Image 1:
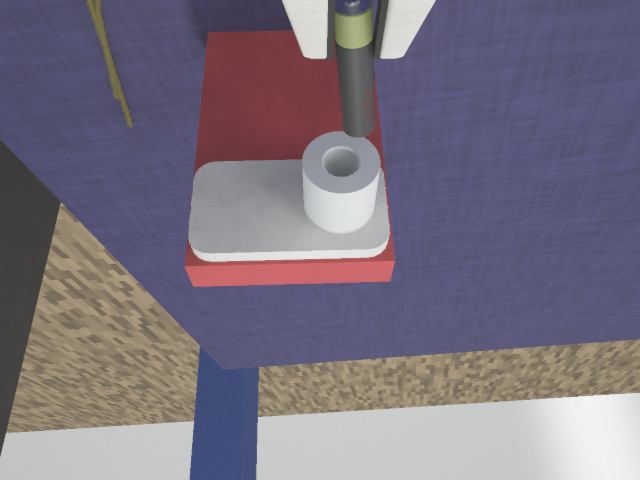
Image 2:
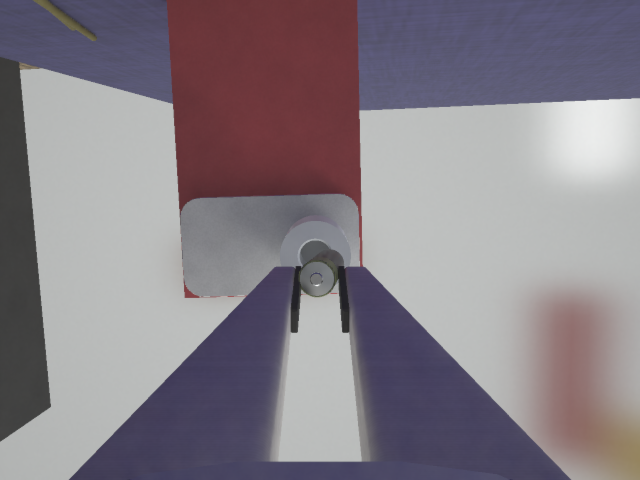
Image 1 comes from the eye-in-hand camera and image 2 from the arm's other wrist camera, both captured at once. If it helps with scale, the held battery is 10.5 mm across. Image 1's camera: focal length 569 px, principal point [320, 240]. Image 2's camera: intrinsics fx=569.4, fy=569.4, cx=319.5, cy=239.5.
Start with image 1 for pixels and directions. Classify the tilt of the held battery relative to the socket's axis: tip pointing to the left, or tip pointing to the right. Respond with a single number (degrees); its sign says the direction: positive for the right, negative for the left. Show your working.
Tip at [358, 126]
30 mm back along its center line: [354, 48]
If it were straight, that would be at [365, 53]
The difference has a component of 10.9 px to the left
At about 3.61 px/mm, that's 10.9 / 3.61 = 3.0 mm
Its tail end leans asin(3.0 / 30) = 6° that way, so its tip points to the right
Answer: 6
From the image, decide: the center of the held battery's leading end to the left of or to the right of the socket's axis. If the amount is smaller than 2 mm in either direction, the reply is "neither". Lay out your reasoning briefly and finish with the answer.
Tip at [358, 126], socket at [341, 161]
Gap along the axis ≈ 17.9 mm
Pushed straight in, it lands at [355, 161]
Its miss has a component of 14.5 px to the right
Scale that way ≈ 2.87 px/mm
Offset = 14.5 / 2.87 = 5.1 mm
Answer: Right
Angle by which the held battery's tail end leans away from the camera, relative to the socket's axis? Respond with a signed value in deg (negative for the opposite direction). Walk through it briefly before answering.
If it were straight, the held battery would be seen about 41° from end-on
It's seen about 45° from end-on
Its tail end leans 45 - 41 = 4° further from the camera, so its tip points nearer to the camera
Answer: 4
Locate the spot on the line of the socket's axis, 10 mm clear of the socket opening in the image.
[342, 142]
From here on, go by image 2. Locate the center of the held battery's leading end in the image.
[329, 263]
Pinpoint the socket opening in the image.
[315, 256]
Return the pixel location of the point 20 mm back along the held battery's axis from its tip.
[324, 269]
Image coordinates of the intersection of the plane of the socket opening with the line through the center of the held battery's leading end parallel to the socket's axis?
[328, 256]
